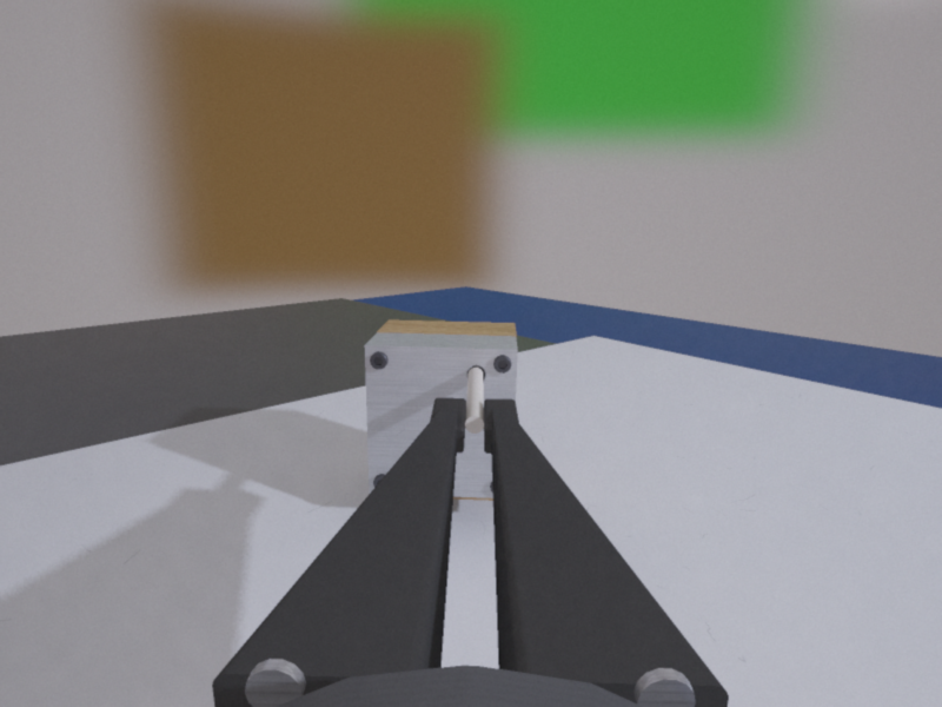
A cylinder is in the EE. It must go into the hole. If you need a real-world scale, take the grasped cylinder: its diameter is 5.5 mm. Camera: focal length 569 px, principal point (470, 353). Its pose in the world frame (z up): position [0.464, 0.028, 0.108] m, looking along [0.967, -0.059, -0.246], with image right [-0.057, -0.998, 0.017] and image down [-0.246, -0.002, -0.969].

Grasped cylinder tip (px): (475, 374)
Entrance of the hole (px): (476, 374)
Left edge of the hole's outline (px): (467, 373)
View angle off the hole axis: 16°
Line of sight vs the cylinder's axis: 17°
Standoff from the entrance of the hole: 1 mm
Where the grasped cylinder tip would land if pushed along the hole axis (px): (475, 373)
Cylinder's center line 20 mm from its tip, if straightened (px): (473, 390)
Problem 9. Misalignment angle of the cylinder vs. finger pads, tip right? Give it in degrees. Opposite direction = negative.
0
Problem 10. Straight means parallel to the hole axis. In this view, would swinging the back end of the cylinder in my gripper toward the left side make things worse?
No
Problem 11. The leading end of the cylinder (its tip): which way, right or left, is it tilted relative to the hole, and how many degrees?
Left, 2°
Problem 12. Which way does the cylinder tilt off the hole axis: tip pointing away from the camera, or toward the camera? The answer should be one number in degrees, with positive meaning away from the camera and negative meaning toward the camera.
-1
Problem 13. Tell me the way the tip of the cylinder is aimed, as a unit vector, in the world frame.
[1.00, -0.07, 0.02]
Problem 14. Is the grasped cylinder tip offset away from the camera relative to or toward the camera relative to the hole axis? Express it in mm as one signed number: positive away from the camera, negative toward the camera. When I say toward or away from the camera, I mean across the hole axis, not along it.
0
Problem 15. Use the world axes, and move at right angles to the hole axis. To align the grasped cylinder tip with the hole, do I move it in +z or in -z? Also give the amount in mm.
0 mm
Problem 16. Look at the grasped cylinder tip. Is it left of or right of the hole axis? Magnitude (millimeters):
0 mm
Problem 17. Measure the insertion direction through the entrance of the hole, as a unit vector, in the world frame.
[0.99, -0.10, 0.00]
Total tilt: 2°
